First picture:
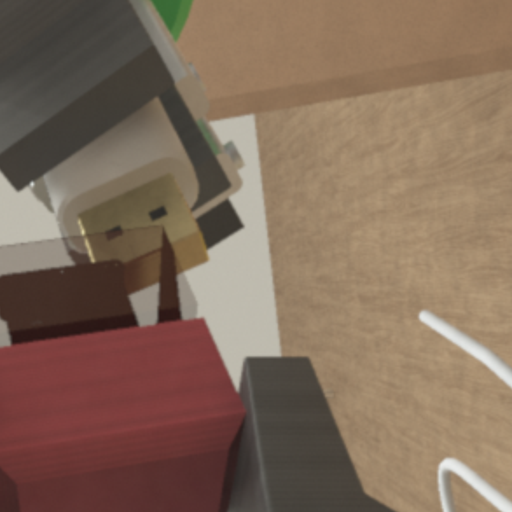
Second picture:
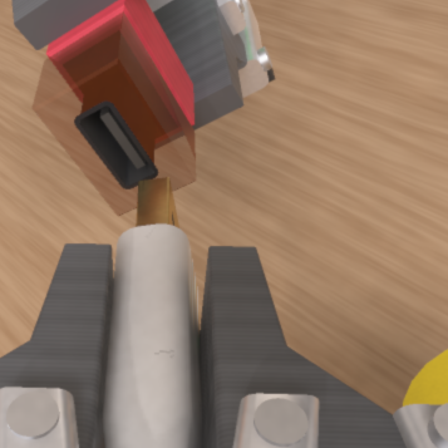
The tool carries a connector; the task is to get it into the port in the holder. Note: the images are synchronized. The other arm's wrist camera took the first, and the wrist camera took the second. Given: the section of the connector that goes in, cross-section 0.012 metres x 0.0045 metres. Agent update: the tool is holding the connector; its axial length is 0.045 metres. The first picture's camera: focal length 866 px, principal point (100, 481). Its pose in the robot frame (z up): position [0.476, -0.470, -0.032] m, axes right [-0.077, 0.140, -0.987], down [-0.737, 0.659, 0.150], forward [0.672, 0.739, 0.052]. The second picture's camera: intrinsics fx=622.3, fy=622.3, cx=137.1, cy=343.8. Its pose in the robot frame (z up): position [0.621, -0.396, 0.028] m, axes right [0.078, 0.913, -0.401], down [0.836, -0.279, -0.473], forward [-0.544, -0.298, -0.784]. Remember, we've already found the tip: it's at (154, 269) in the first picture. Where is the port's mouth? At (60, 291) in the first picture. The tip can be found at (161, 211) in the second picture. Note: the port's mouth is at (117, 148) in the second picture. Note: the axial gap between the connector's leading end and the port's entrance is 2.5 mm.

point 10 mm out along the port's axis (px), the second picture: (113, 193)
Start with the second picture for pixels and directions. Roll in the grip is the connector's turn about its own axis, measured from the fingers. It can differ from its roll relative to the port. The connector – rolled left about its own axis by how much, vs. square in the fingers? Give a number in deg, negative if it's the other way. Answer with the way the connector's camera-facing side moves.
+11
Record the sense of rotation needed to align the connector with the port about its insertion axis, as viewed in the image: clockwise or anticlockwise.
anticlockwise
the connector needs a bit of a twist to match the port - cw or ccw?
ccw
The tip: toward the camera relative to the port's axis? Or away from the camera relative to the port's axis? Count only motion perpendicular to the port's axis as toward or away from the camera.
away
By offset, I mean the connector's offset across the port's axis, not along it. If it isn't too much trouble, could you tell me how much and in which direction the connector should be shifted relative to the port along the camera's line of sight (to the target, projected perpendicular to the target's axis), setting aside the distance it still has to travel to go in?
8.5 mm toward the camera
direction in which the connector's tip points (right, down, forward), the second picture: [0.04, -0.79, 0.61]
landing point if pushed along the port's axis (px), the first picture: (160, 283)
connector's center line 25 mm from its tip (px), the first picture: (106, 149)
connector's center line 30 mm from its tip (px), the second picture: (156, 379)
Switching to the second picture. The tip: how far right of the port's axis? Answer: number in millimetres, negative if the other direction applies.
+6.7
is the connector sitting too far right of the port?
yes
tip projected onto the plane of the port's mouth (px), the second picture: (161, 200)
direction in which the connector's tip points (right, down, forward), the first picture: [0.21, 0.76, -0.62]
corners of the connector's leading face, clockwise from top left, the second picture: (137, 180), (169, 175), (182, 239), (153, 242)
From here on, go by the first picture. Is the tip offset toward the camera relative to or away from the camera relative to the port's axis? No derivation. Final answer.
away
